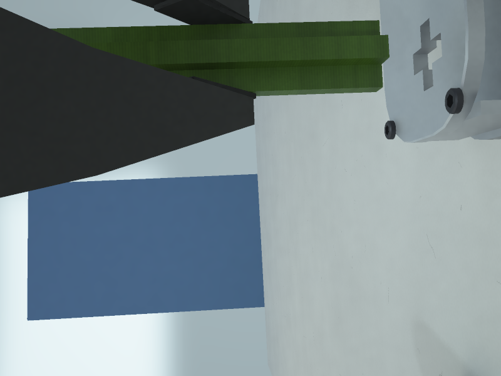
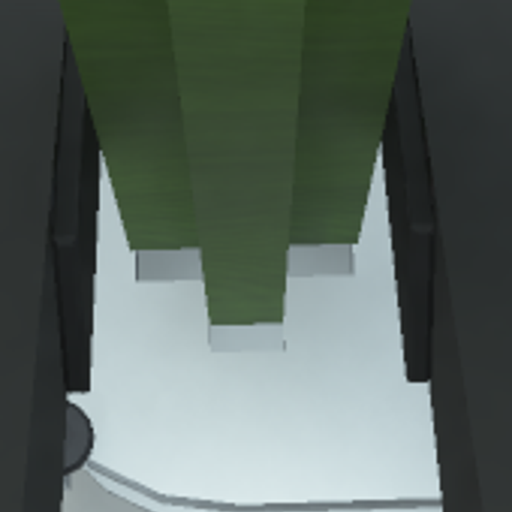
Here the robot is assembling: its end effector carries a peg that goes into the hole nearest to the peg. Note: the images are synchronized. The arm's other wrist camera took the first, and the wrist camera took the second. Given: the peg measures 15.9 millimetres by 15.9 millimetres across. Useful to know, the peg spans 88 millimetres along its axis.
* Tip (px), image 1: x=377, y=56
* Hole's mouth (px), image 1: x=426, y=55
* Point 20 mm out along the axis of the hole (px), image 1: x=344, y=57
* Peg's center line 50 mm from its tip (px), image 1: x=167, y=63
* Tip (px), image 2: x=243, y=211
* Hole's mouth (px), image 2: x=243, y=242
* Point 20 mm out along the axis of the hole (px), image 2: x=242, y=186
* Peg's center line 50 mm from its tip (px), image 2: x=237, y=13
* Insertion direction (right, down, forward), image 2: [-0.01, 0.31, 0.95]
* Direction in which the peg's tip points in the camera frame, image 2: [-0.01, 0.31, 0.95]
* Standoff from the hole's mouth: 12.0 mm
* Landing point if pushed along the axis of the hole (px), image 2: x=243, y=242
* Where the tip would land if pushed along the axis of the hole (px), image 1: x=426, y=55
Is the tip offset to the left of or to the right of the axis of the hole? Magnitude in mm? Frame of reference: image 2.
0.0 mm
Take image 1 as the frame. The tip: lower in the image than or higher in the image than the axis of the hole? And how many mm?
0.0 mm
